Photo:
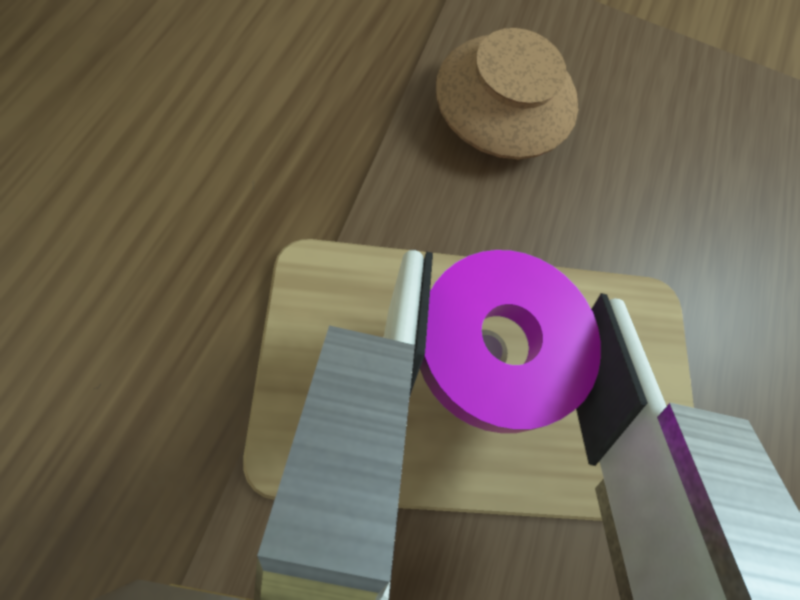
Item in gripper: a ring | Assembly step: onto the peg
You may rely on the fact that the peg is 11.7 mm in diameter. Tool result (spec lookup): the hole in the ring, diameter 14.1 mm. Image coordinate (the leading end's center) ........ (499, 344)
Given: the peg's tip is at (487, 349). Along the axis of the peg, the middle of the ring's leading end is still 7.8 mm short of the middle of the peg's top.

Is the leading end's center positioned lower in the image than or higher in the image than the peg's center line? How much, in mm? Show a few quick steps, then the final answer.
Leading end at (499, 344), peg at (487, 349)
Gap along the axis ≈ 7.8 mm
Pushed straight on, it lands at (490, 351)
Its miss has a component of 2.1 px down in the image
Scale that way ≈ 3.89 px/mm
Offset = 2.1 / 3.89 = 0.5 mm
Answer: 0.5 mm lower
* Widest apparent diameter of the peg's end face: 31 px
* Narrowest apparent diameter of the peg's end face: 28 px
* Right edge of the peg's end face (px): (502, 350)
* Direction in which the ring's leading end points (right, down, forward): [-0.14, 0.35, 0.93]
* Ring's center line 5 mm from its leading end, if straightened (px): (506, 339)
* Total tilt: 2°
